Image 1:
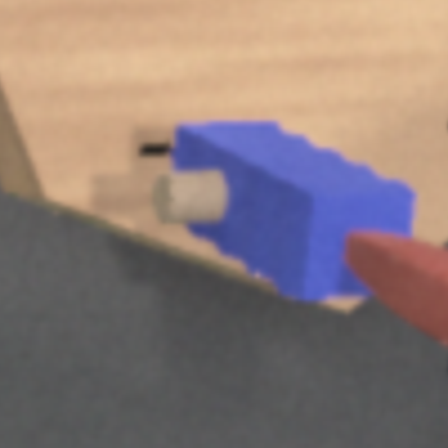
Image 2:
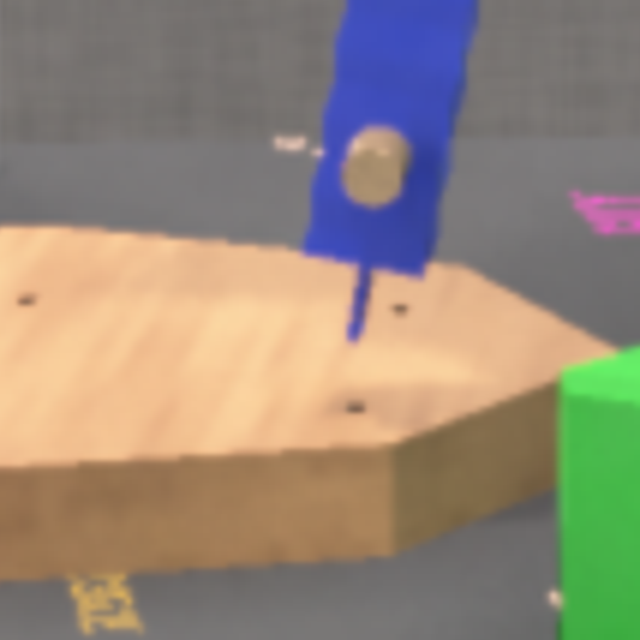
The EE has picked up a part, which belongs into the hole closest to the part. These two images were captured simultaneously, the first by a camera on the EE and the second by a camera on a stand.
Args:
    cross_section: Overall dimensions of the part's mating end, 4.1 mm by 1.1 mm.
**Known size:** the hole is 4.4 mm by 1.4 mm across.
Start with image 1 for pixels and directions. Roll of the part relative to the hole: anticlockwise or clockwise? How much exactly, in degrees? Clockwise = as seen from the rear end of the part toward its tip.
Hard to tell from this view: somewhere between 22 deg clockwise and 10 deg anticlockwise. A closer look or another angle would help.
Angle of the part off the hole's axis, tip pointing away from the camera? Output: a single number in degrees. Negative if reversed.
8
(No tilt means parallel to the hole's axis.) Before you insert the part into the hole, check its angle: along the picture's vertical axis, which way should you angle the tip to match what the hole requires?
Down
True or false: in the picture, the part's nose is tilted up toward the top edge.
True
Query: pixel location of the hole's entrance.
(155, 149)
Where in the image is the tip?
(188, 152)
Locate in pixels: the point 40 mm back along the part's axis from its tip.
(397, 267)
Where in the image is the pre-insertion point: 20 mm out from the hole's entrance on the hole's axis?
(273, 160)
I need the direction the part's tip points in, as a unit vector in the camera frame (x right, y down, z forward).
[-0.43, -0.18, 0.88]
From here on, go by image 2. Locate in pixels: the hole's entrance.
(355, 408)
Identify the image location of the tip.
(354, 335)
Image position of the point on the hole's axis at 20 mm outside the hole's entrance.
(355, 157)
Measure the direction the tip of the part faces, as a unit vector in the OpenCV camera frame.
[-0.18, 0.89, 0.42]
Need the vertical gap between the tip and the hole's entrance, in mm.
6 mm
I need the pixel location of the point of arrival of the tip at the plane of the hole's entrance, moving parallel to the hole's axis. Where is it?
(354, 408)
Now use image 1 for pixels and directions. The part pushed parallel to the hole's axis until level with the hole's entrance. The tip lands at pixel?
(155, 149)
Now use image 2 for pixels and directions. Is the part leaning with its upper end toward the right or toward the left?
Its upper end is leaning toward the right.
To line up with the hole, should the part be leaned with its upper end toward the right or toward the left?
Its upper end should be leaned toward the left.
